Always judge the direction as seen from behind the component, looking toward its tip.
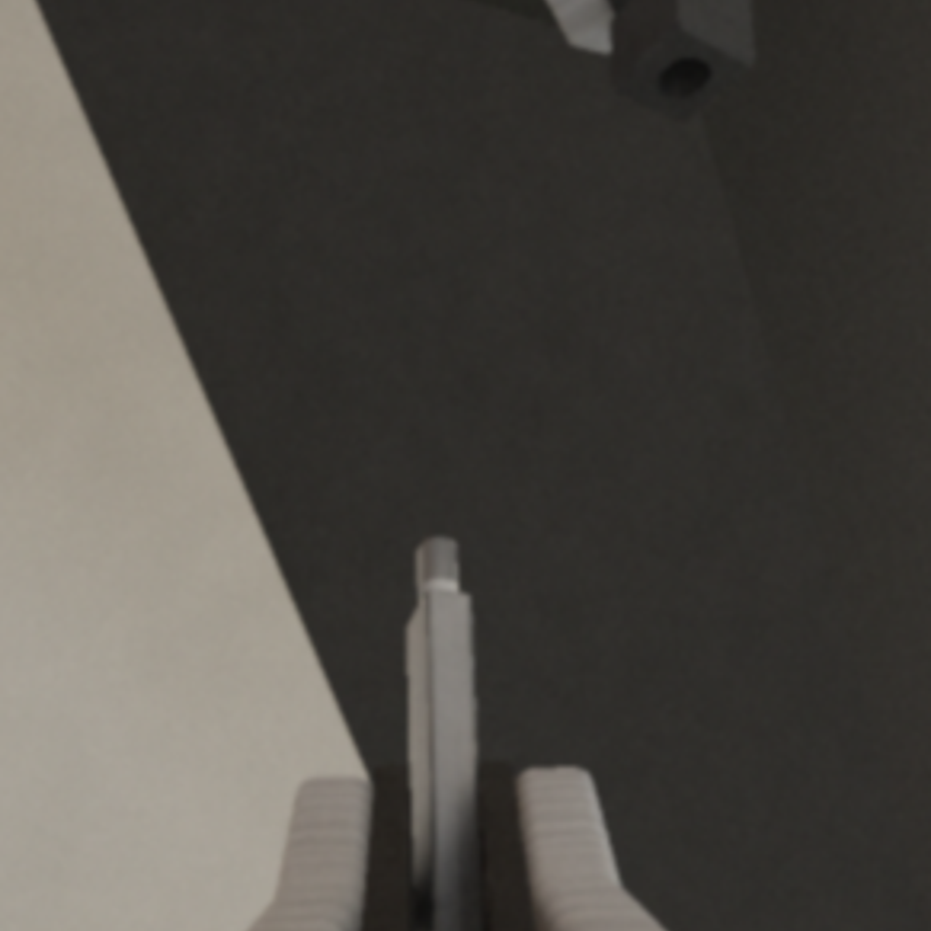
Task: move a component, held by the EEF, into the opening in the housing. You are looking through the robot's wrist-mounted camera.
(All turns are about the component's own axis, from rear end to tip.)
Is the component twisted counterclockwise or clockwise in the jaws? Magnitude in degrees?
Clockwise, 13°
